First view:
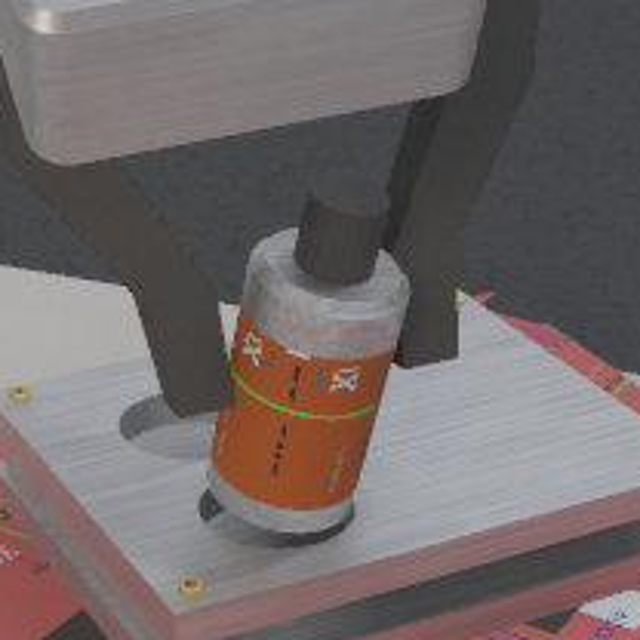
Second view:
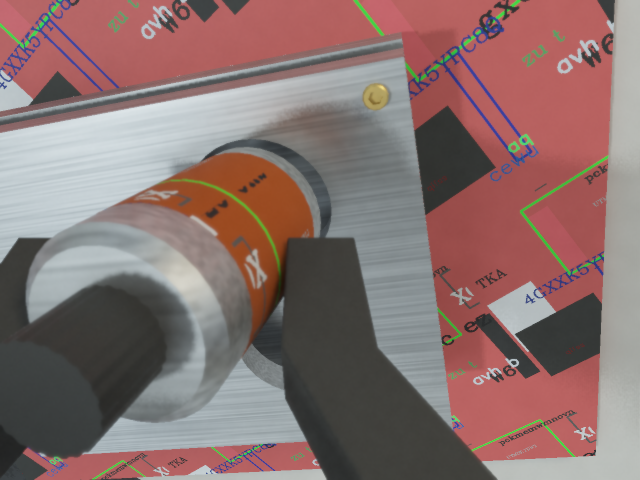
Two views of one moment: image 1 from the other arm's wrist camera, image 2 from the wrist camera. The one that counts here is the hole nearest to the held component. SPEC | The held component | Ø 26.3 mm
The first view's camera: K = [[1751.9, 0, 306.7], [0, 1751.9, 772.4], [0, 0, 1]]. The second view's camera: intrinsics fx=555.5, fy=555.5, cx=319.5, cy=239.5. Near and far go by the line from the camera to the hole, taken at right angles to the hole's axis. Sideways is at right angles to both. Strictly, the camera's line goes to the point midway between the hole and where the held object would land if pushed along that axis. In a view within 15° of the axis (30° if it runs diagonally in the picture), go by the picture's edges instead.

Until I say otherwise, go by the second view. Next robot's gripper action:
Swing the held component's rear end 11° to the right and 5° further from the camera, pivoting on its leading end. Then push it straight in.
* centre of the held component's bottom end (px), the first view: x=277, y=494
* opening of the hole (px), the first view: x=276, y=506
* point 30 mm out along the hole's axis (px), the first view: x=279, y=350
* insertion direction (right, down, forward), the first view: [-0.03, 0.78, 0.63]
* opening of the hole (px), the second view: x=258, y=208
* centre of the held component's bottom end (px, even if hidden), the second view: x=255, y=214
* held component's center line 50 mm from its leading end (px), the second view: x=93, y=355
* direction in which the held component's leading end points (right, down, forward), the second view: [0.24, -0.34, 0.91]
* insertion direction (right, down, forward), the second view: [0.11, -0.50, 0.86]
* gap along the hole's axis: 2.5 mm
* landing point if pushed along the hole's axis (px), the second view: x=258, y=208
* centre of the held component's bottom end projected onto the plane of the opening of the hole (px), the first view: x=277, y=506
